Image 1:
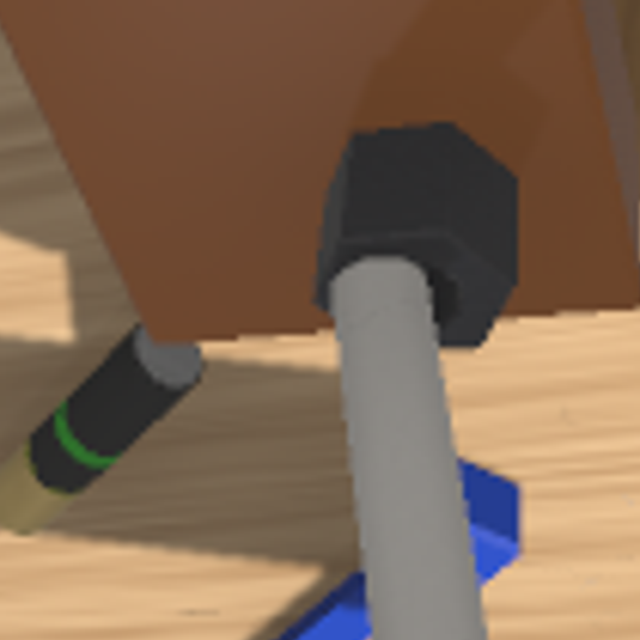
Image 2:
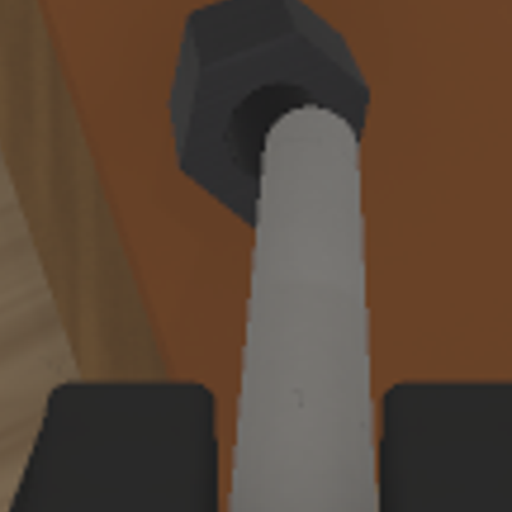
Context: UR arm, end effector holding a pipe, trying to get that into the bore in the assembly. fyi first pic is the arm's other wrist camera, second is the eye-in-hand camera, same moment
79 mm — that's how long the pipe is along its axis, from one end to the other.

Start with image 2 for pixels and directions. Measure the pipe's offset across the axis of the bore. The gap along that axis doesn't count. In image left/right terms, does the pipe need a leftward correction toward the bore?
Yes

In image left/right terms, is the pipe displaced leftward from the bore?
No

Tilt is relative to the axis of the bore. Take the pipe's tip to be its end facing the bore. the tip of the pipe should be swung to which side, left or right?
left

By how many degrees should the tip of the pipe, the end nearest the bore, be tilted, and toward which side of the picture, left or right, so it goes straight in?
10° to the left

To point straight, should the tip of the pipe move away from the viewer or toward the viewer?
toward

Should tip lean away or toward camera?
toward

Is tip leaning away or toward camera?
away

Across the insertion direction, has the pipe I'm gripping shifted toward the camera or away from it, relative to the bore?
It has shifted away from the camera.
